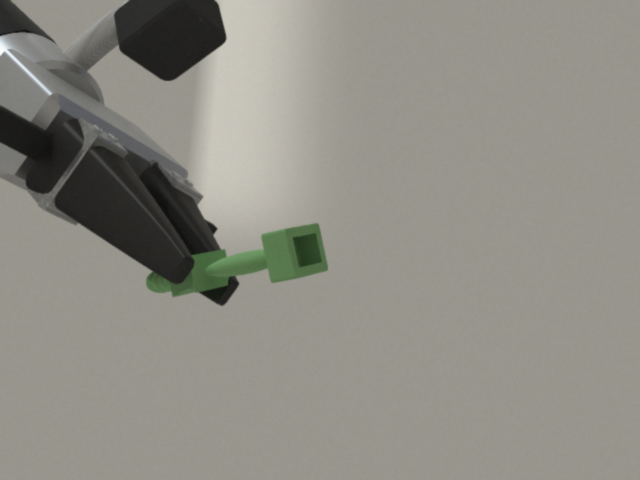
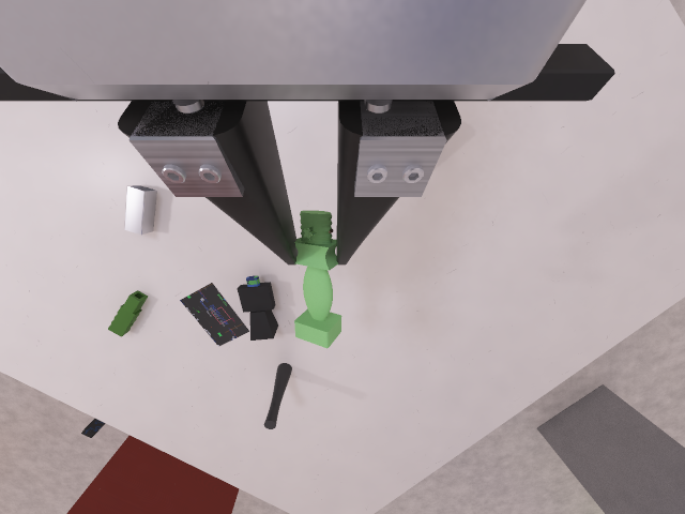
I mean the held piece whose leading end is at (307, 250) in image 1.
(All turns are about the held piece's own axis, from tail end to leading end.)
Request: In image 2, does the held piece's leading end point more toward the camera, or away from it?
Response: Away
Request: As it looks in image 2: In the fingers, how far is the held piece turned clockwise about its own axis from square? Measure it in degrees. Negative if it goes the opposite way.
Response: 27
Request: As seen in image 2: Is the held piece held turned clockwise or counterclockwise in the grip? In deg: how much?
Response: 27 degrees clockwise
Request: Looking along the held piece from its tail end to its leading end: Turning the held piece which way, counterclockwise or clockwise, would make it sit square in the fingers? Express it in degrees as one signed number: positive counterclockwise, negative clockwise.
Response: 27
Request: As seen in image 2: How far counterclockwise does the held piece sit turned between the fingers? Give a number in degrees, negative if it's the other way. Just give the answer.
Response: -27
